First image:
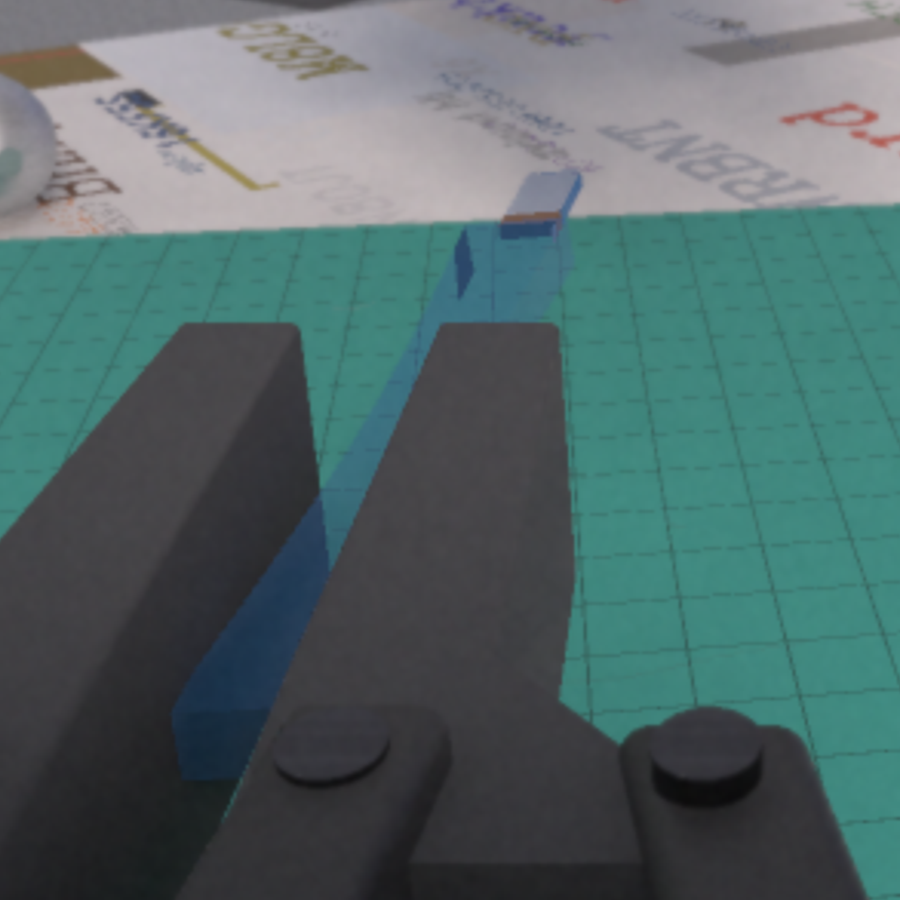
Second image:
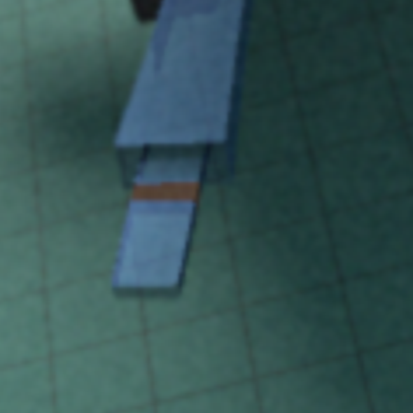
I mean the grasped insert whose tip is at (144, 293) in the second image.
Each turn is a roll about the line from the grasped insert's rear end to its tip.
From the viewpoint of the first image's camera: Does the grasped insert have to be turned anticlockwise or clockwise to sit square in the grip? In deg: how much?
clockwise, 6°
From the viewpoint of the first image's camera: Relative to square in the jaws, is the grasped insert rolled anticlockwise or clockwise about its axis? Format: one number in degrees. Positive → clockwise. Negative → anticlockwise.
-6
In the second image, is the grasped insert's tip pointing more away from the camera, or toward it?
toward
